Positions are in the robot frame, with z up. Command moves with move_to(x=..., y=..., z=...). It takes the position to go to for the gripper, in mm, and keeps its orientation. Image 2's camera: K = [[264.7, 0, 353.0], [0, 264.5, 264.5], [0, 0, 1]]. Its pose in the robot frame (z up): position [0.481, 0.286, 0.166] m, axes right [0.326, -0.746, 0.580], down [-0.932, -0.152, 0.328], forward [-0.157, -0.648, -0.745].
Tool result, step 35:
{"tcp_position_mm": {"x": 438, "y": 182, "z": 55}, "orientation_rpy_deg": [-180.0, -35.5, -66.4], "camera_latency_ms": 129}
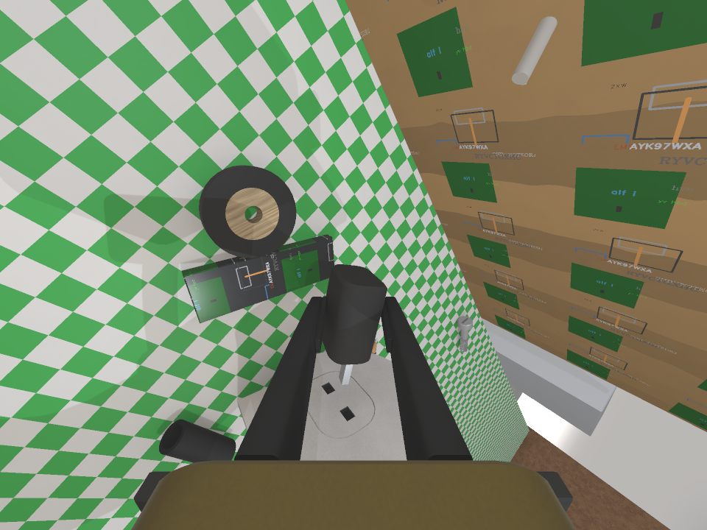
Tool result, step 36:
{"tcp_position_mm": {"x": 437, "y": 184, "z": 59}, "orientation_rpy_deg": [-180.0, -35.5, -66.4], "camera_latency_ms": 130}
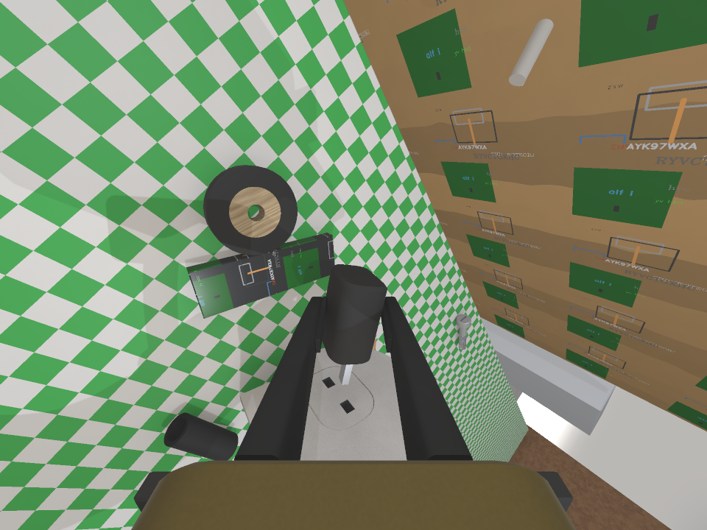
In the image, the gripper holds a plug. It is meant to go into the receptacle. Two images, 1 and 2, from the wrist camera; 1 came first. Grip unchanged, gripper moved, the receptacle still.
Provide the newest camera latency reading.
130 ms
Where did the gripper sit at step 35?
{"x": 438, "y": 182, "z": 55}
